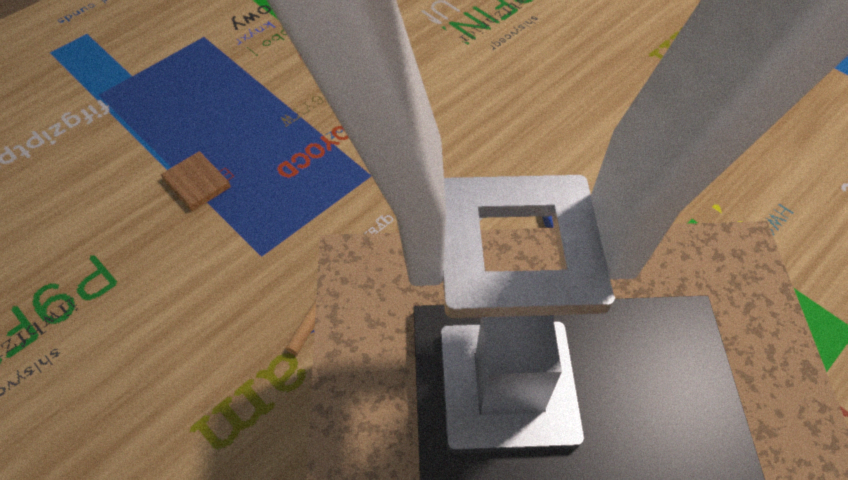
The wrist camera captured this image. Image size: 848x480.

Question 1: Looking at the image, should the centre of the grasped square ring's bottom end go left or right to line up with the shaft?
right
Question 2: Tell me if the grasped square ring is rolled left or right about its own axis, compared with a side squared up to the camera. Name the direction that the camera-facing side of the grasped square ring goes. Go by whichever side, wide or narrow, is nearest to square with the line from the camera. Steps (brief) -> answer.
Across its leading end, its midline runs from (440, 250) to (595, 246)
Square to the camera, that would run from (443, 231) to (596, 265)
So it's rolled about 17° right
=> right
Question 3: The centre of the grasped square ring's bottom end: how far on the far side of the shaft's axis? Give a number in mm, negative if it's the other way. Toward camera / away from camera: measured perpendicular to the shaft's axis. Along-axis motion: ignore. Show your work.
Leading end at (518, 248), shaft at (521, 339)
Gap along the axis ≈ 18.4 mm
Pushed straight on, it lands at (509, 290)
Its miss has a component of 44.2 px away from the camera
Scale that way ≈ 3.8 px/mm
Offset = 44.2 / 3.8 = 11.6 mm
=> 11.6
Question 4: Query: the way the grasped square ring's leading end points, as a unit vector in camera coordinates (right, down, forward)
[-0.02, 0.58, 0.82]
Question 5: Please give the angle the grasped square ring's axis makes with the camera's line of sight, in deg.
36°
